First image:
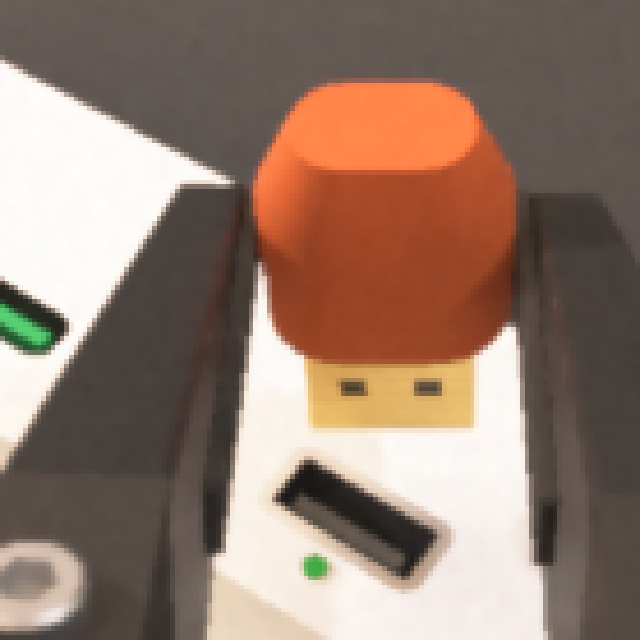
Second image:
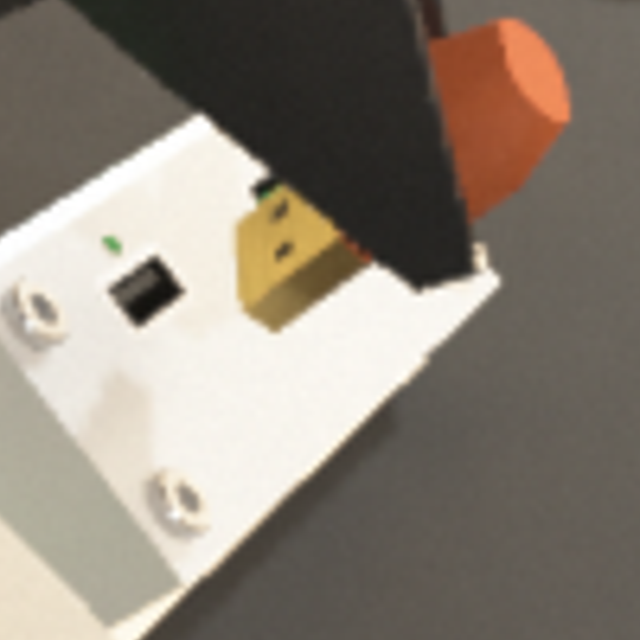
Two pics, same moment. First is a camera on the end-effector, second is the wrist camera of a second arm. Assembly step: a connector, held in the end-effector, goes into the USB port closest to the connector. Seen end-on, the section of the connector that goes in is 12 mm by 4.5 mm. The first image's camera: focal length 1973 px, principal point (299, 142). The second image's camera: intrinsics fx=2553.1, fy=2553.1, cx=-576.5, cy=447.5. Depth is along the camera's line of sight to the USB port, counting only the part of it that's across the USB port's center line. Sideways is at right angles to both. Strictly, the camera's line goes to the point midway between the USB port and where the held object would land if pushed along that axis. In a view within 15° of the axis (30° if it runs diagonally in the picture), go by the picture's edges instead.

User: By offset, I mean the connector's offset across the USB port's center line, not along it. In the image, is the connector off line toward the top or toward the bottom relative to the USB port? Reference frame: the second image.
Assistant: Toward the bottom

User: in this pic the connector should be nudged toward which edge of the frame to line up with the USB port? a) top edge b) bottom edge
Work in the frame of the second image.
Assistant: a

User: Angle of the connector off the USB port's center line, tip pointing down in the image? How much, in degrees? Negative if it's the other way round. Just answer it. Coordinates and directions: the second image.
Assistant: 1

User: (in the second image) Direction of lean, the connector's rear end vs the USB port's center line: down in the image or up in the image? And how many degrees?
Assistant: 1° up

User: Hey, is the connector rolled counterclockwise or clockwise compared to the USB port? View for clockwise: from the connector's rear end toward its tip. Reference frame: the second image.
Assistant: counterclockwise

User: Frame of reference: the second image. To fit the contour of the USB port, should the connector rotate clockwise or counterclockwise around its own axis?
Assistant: clockwise
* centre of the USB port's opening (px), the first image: (355, 517)
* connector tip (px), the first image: (392, 406)
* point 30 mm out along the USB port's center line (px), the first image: (350, 265)
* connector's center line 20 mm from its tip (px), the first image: (386, 233)
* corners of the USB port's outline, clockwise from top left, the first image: (306, 455), (441, 534), (406, 582), (269, 500)
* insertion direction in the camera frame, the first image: [0.03, 0.68, 0.74]
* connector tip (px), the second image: (252, 280)
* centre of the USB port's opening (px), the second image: (146, 291)
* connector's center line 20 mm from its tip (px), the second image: (431, 146)
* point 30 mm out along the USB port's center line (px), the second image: (410, 100)
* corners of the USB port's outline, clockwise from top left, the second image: (102, 289), (156, 251), (188, 293), (135, 332)
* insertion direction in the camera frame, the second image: [-0.55, 0.49, 0.68]
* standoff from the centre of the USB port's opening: 9 mm
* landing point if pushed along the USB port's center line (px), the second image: (176, 332)
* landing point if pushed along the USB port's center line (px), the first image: (392, 474)

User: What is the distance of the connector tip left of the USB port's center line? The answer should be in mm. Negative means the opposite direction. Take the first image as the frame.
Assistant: -3
